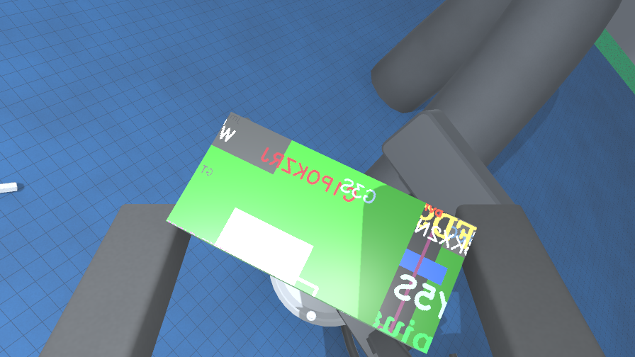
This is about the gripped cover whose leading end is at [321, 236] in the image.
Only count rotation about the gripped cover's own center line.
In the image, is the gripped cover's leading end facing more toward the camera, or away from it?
Away
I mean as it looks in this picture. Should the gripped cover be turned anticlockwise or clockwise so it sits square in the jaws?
Anticlockwise
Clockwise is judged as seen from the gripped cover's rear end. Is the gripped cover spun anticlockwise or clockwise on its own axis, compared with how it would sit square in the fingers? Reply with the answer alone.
Clockwise
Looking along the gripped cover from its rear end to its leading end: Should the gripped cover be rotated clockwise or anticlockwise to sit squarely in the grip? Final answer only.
Anticlockwise
